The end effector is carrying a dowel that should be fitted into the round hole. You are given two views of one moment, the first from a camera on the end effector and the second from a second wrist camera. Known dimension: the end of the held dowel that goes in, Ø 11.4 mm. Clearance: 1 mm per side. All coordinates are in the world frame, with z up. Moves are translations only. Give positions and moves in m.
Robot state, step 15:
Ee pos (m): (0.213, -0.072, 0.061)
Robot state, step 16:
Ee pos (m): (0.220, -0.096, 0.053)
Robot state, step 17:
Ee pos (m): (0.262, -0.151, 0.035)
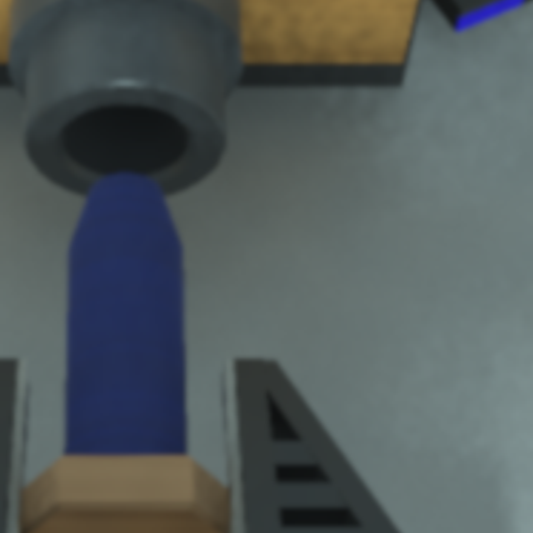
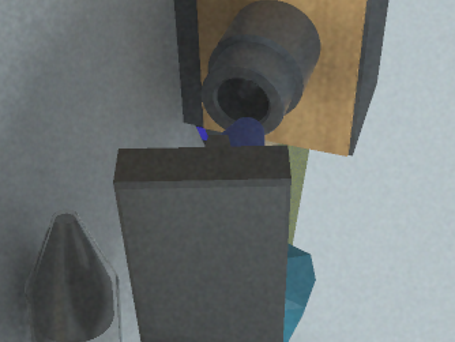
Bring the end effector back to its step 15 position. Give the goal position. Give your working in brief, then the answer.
Now at (0.262, -0.151, 0.035)
Move by (-0.049, 0.079, 0.026)
x: 0.262 - 0.049 = 0.213
y: -0.151 + 0.079 = -0.072
z: 0.035 + 0.026 = 0.061
=> (0.213, -0.072, 0.061)
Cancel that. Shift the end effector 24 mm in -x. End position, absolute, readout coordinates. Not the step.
(0.238, -0.151, 0.035)
